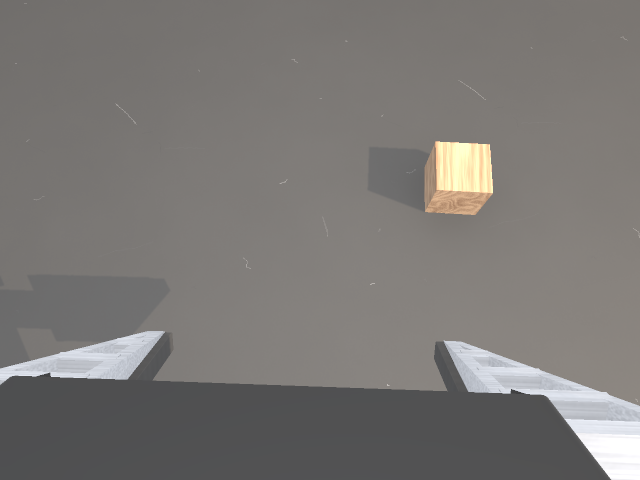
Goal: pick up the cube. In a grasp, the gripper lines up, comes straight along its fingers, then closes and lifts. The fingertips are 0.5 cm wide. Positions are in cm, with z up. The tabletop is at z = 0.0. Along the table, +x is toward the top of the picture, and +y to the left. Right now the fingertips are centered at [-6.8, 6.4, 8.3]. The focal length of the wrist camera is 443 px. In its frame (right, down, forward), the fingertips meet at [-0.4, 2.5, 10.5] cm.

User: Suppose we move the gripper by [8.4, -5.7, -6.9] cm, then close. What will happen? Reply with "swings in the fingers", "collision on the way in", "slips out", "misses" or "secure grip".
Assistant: secure grip
